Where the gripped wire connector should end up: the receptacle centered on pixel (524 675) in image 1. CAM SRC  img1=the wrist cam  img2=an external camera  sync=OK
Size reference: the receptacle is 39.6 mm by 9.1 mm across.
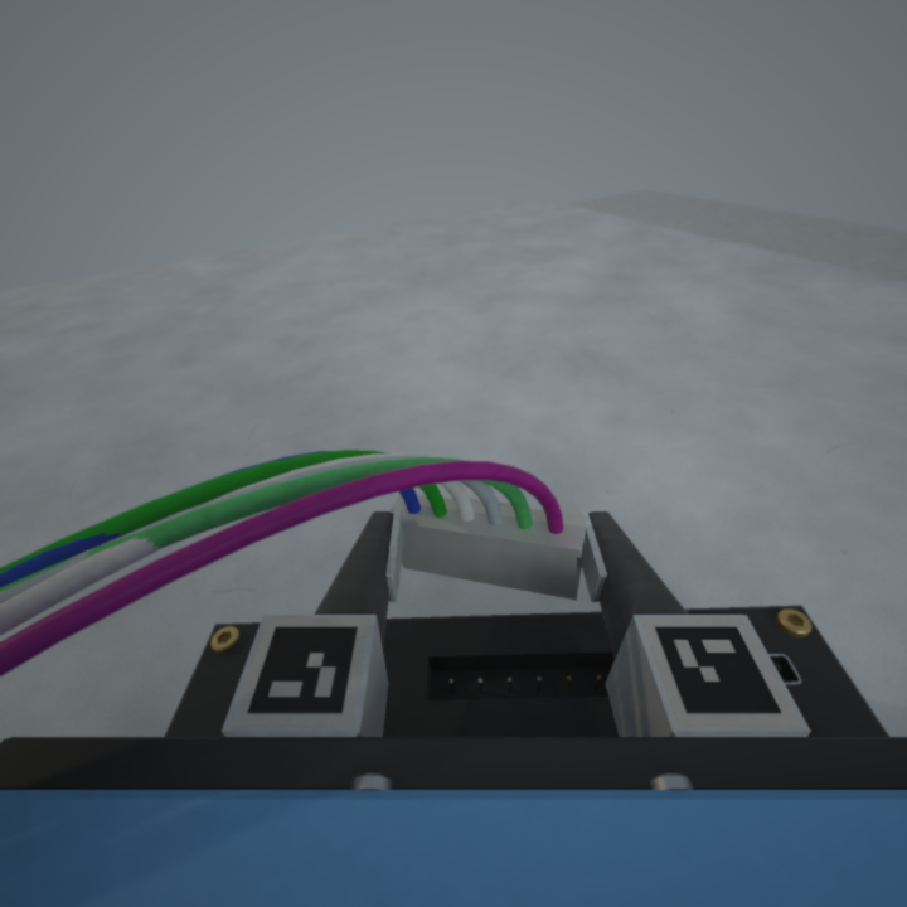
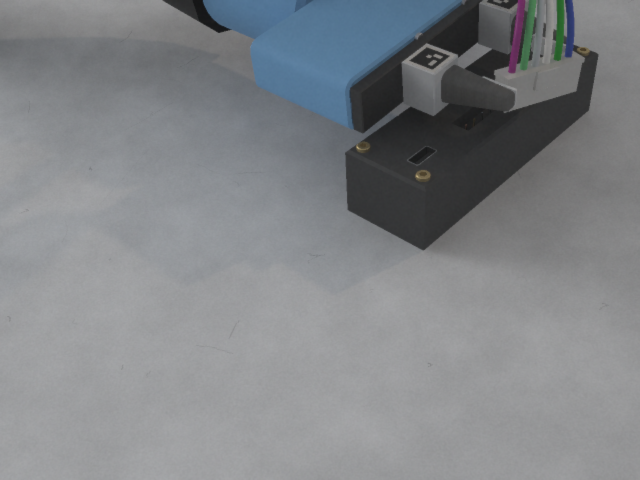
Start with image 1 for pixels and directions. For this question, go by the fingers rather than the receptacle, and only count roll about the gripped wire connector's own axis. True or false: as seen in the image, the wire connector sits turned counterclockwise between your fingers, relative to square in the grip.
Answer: False
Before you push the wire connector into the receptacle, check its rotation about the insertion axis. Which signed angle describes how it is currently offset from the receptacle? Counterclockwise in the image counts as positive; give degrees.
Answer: -18°
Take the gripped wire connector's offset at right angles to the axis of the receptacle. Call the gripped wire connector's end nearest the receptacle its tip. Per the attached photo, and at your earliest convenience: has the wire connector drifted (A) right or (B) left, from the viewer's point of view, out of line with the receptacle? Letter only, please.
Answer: B
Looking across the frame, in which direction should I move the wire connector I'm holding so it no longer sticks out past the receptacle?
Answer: To the right.
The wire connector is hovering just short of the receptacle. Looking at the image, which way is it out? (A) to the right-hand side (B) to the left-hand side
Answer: B
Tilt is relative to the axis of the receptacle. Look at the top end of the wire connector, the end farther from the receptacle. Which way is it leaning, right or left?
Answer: Left
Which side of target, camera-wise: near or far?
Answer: Far.
